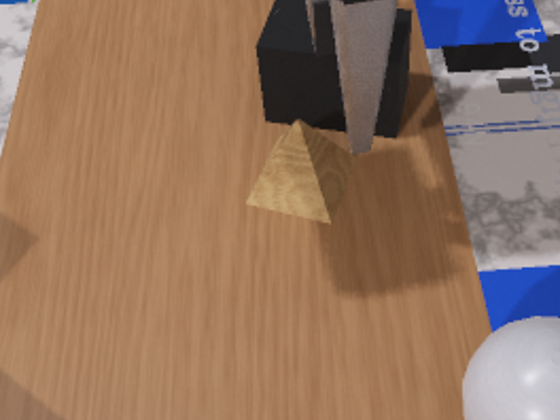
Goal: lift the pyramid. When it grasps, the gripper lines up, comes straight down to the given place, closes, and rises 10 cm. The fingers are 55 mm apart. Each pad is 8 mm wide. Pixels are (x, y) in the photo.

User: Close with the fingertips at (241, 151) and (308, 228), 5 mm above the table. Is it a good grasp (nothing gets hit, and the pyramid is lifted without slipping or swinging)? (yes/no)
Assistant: no
